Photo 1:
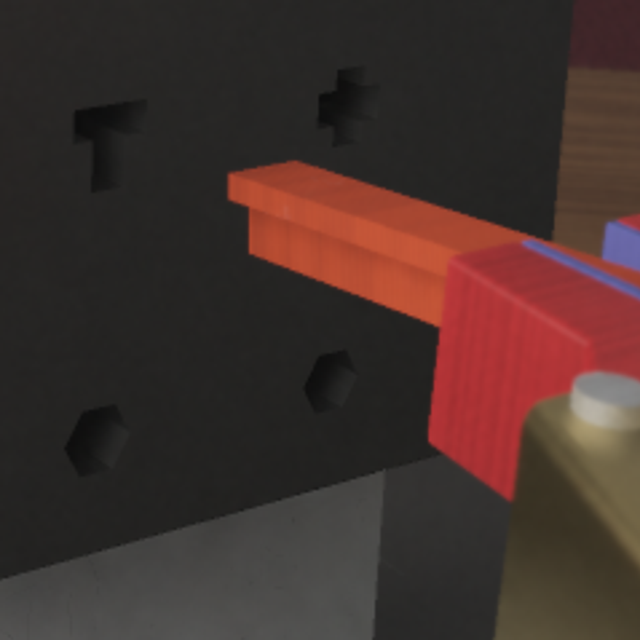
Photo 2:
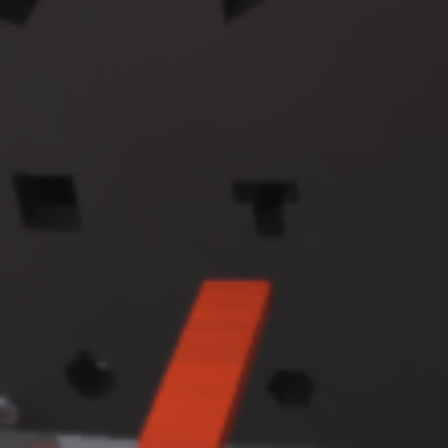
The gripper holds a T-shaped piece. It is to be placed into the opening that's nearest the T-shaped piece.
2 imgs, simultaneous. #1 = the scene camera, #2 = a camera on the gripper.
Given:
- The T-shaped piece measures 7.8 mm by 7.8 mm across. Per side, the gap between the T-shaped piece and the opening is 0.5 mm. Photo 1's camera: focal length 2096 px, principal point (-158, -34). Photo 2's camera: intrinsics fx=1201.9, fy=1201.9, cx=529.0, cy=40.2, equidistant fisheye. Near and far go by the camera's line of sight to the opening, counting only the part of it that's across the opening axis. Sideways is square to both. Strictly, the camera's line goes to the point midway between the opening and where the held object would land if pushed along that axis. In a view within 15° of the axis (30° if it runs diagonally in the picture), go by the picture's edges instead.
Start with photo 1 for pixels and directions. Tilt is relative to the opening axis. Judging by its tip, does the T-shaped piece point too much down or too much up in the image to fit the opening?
down
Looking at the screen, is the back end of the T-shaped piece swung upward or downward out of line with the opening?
upward
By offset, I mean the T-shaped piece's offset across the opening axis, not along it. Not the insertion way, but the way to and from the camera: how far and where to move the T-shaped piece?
0.7 mm closer to the camera
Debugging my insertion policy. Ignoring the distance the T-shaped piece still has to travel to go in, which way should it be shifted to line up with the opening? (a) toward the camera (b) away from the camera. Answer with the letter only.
a
